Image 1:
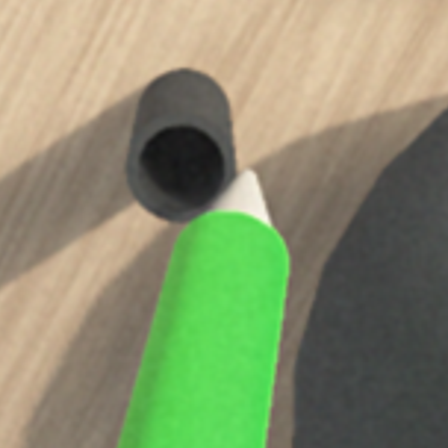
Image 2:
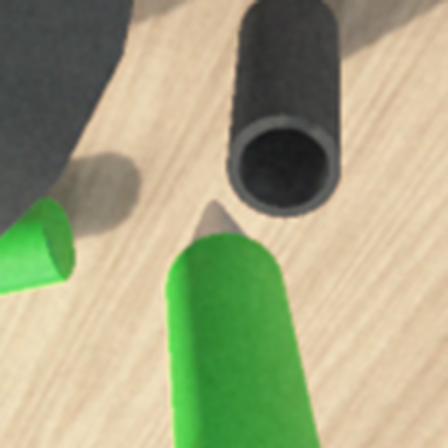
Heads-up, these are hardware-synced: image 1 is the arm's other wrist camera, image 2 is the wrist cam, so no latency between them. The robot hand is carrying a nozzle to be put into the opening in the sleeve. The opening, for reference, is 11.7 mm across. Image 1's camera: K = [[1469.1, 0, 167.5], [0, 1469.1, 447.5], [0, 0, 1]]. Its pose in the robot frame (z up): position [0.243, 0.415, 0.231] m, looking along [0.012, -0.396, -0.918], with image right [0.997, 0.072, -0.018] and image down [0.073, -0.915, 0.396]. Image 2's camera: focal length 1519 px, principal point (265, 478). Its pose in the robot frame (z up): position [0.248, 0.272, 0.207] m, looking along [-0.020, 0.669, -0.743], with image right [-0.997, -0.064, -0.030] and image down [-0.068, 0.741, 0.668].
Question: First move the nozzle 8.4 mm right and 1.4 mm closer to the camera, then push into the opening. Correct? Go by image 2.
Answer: No. Tilt the nozzle's rear end 5.5° left and 11.2° farther from the camera, pivoting on its tip. Then make that move, and guide it straight in.
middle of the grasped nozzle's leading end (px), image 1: (247, 178)
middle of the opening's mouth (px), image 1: (181, 168)
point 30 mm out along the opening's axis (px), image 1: (178, 226)
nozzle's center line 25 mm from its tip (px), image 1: (228, 267)
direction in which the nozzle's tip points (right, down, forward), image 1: [0.13, -0.56, 0.82]
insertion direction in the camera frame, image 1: [0.02, -0.40, 0.92]
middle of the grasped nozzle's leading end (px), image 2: (213, 208)
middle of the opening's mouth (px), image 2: (283, 168)
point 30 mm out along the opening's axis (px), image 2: (278, 307)
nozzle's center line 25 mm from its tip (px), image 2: (225, 292)
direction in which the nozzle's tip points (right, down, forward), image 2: [-0.08, -0.52, 0.85]
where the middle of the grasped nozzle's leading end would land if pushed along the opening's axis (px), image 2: (217, 172)
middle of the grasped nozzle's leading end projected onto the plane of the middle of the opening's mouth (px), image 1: (245, 163)
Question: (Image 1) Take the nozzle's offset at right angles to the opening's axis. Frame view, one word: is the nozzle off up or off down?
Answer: up
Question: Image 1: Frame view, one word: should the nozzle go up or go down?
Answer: down
